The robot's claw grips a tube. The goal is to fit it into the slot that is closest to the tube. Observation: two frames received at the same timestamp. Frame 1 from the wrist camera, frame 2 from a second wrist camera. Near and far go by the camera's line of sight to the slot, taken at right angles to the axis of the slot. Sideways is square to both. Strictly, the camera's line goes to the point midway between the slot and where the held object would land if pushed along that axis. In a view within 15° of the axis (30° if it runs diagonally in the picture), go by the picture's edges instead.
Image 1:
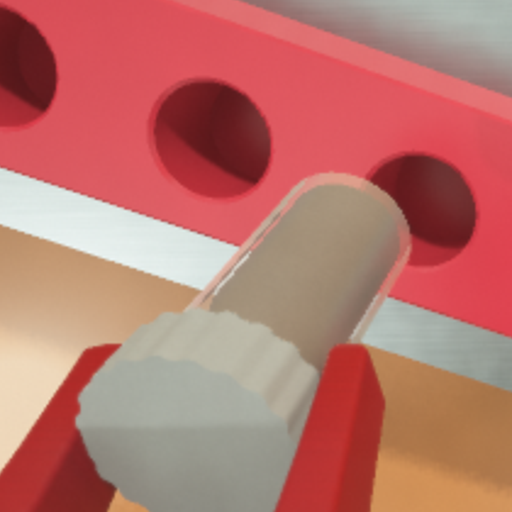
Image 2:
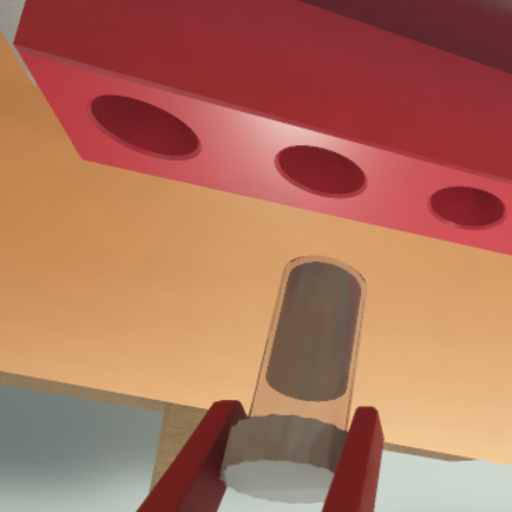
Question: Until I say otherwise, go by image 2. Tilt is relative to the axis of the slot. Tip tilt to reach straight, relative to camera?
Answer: 16° toward the camera.

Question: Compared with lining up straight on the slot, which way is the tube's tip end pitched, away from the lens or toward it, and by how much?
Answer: Away from the lens, 16°

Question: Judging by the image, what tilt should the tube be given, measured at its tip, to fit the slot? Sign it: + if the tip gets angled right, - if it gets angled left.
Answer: -3°

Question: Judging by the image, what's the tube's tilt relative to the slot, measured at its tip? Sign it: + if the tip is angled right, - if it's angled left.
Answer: 3°

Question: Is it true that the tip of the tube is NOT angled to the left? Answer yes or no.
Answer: yes

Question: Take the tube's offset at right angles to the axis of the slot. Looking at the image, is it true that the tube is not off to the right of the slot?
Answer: No

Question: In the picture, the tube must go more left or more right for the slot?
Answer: More left

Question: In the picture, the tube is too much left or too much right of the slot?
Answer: Too much right

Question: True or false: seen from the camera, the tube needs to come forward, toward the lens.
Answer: True

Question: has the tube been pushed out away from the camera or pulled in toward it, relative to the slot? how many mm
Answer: pushed out away from the camera, 0.9 mm

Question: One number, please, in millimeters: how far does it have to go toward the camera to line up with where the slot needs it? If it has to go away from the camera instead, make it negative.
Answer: +0.9 mm
